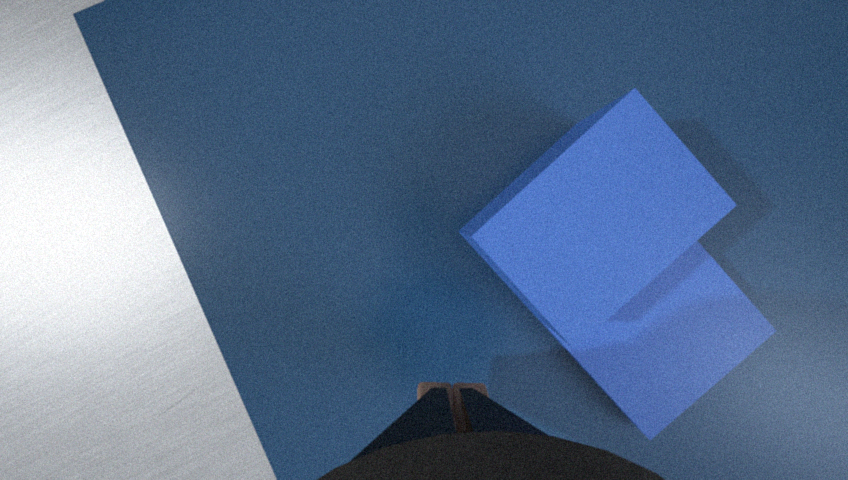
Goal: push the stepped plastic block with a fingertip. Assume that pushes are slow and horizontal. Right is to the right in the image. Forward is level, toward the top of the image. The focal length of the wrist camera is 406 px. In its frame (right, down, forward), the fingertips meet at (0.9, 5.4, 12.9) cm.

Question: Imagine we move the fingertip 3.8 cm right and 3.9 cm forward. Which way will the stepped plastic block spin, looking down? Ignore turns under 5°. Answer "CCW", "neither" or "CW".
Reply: neither

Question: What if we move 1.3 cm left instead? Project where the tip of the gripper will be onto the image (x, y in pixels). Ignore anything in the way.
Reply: (411, 409)

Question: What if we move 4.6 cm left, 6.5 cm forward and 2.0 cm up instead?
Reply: (280, 201)

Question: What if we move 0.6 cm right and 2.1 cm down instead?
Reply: (462, 383)

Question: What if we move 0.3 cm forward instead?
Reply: (451, 400)
